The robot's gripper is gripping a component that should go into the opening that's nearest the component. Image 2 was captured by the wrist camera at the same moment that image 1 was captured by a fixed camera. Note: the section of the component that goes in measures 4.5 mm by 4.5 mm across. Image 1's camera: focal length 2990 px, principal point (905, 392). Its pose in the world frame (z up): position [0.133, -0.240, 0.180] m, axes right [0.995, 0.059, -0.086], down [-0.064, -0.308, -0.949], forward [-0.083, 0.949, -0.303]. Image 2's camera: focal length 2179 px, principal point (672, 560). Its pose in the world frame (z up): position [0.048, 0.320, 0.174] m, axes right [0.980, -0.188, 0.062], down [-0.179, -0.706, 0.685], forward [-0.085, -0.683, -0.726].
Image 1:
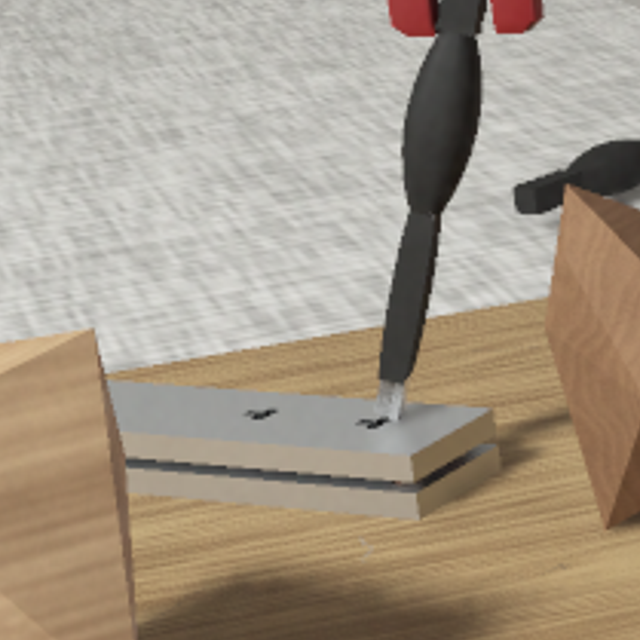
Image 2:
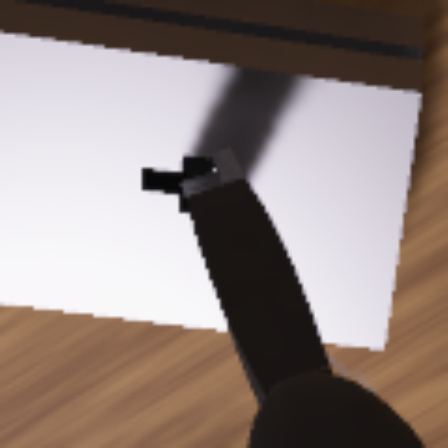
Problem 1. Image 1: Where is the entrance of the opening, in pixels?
(371, 422)

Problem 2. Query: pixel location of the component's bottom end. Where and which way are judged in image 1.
(387, 415)

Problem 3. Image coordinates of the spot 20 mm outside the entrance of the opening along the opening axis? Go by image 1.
(354, 309)

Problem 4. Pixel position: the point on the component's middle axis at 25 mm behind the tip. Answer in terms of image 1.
(414, 273)

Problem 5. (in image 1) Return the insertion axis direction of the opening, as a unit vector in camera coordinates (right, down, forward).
[0.09, 0.95, 0.30]

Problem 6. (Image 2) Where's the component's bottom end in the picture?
(211, 180)

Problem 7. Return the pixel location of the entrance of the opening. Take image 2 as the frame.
(177, 183)

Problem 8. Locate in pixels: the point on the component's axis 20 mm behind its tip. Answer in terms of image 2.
(260, 299)

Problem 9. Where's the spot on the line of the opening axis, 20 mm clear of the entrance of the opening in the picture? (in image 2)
(148, 343)

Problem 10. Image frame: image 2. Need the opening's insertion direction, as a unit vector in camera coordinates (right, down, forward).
[-0.06, -0.69, 0.73]

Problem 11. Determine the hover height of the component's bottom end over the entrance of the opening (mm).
1.0 mm

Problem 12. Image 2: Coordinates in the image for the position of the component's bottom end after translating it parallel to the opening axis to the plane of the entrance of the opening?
(212, 173)

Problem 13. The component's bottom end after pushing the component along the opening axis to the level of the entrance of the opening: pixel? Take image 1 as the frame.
(388, 420)

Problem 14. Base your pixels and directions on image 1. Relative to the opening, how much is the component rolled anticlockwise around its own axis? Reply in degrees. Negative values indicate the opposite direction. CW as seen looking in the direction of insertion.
+21

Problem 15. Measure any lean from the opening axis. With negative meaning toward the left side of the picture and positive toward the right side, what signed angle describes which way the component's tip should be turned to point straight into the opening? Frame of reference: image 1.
+18°
